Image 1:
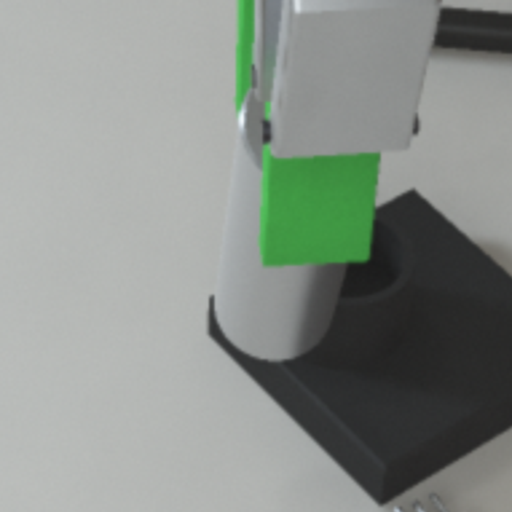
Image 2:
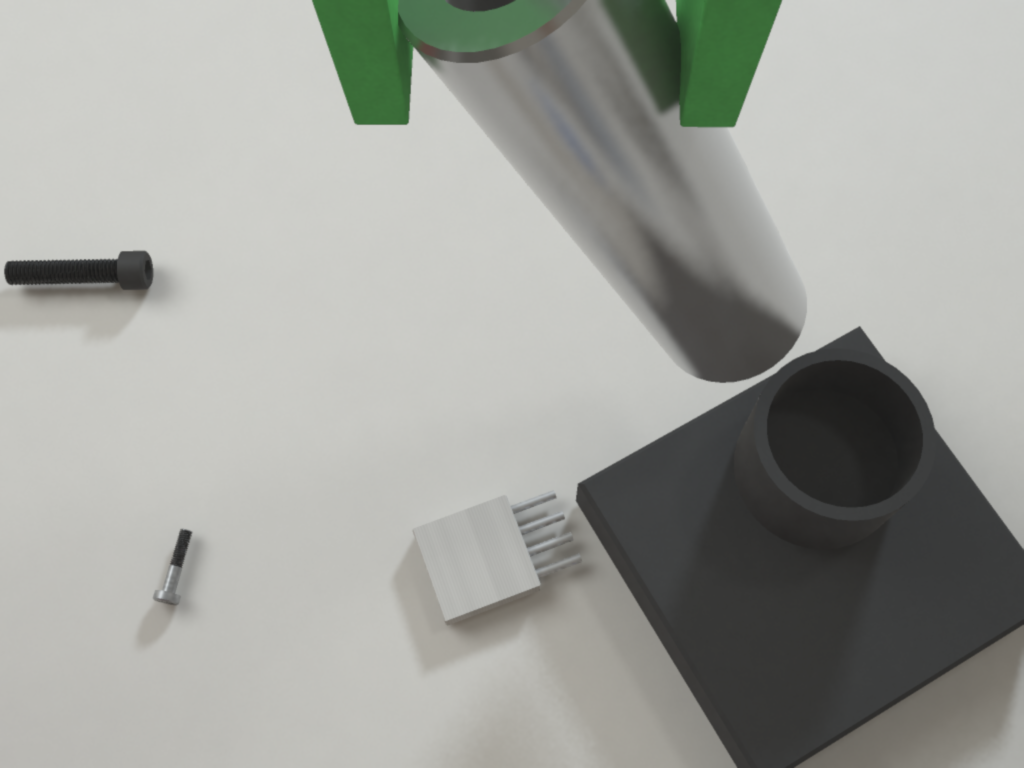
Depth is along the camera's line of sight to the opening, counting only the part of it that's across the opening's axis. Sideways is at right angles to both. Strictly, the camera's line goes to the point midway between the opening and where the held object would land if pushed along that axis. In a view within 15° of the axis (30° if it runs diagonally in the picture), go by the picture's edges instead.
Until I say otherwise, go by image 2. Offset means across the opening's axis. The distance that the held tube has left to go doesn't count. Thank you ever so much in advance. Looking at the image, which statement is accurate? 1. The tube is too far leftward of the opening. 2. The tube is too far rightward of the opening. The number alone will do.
1
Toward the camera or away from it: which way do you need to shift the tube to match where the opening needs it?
Toward
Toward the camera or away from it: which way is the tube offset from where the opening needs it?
Away
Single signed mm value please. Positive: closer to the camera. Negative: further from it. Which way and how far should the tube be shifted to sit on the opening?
7.9
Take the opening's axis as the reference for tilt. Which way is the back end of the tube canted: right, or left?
It's canted left.
